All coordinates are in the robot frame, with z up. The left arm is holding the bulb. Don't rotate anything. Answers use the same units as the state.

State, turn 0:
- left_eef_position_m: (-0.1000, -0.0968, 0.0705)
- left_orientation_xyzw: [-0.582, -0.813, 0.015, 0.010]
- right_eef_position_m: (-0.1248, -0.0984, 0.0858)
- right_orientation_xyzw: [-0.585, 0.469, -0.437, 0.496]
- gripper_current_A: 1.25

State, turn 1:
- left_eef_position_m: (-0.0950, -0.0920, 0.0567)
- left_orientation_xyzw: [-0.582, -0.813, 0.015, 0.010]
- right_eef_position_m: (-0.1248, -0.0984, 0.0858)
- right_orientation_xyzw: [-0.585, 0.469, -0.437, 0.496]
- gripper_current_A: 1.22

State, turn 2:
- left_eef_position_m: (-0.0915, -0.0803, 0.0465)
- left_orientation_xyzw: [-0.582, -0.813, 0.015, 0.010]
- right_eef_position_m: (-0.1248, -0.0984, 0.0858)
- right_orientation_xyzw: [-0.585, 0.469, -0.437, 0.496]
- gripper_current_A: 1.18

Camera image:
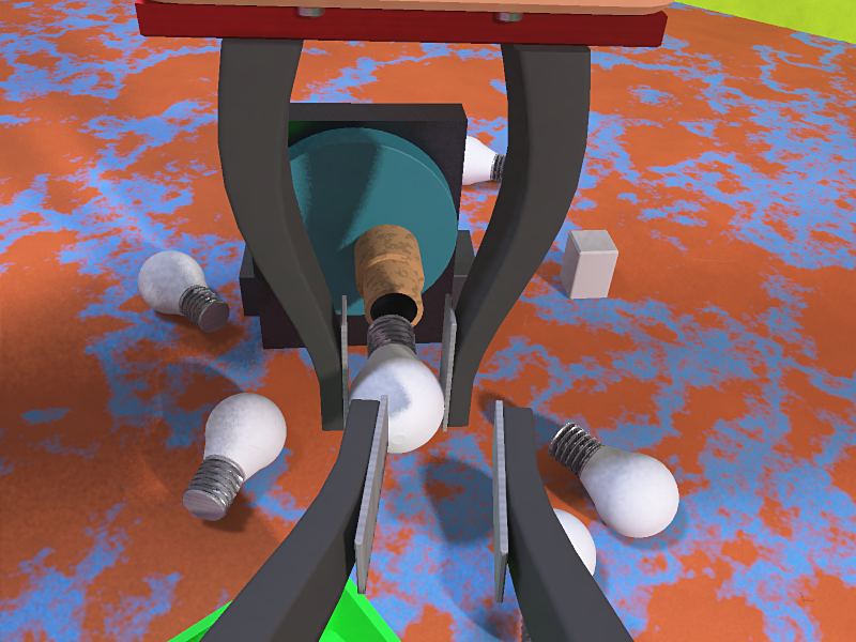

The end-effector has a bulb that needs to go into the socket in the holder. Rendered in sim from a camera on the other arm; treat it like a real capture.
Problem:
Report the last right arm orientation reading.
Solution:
[-0.585, 0.469, -0.437, 0.496]

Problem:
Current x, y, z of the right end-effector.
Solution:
(-0.1248, -0.0984, 0.0858)

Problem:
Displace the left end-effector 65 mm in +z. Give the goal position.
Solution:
(-0.0915, -0.0803, 0.1115)
